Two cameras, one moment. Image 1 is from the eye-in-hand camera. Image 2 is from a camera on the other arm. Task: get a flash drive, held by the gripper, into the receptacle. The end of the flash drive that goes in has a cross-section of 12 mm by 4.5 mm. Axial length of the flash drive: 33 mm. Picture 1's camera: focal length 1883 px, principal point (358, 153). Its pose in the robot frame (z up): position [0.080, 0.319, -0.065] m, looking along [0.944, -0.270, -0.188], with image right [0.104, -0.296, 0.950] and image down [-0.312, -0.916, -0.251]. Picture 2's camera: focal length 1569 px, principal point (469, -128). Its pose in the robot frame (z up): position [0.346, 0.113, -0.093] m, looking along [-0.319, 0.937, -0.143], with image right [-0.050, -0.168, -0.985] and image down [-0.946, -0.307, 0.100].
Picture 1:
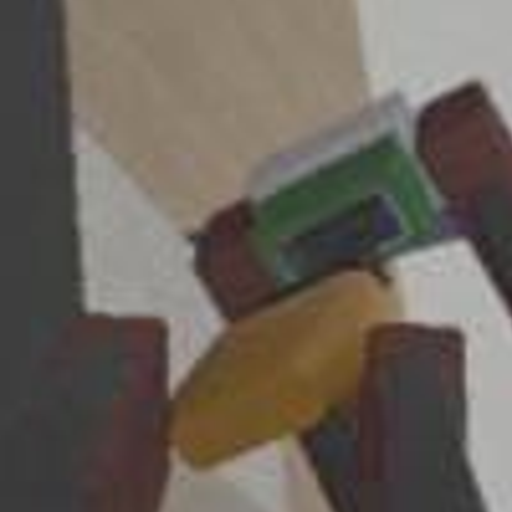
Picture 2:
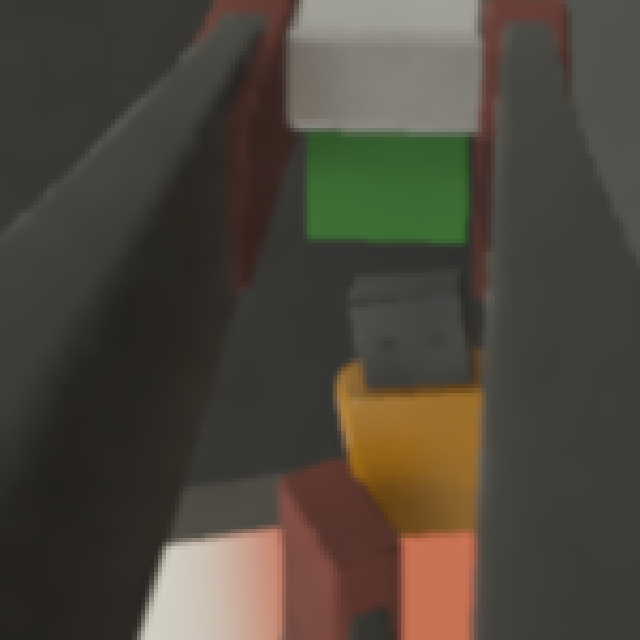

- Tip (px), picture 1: (331, 287)
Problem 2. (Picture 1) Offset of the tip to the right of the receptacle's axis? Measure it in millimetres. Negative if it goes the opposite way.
-0.2
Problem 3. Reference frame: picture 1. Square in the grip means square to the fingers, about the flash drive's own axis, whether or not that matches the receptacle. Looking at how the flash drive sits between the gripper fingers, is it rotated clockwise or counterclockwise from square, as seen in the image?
Counterclockwise
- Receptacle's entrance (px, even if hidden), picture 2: (390, 218)
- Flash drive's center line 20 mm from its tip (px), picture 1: (282, 363)
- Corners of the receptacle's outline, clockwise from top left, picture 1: (275, 246), (382, 191), (406, 232), (299, 286)
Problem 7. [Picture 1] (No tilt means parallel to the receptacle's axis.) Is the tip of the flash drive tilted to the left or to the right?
The tip is tilted to the right.
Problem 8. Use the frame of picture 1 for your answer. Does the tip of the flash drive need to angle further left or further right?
Further left
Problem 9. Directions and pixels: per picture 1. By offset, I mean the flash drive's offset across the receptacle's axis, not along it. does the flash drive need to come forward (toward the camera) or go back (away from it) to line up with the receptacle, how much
forward, 2.6 mm
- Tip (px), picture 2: (405, 285)
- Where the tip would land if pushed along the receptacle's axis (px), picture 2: (405, 228)
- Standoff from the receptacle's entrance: 6.9 mm
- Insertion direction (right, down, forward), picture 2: [0.02, -0.95, -0.31]
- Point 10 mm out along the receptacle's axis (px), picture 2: (390, 300)
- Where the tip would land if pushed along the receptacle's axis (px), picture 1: (334, 263)
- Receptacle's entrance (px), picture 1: (340, 239)
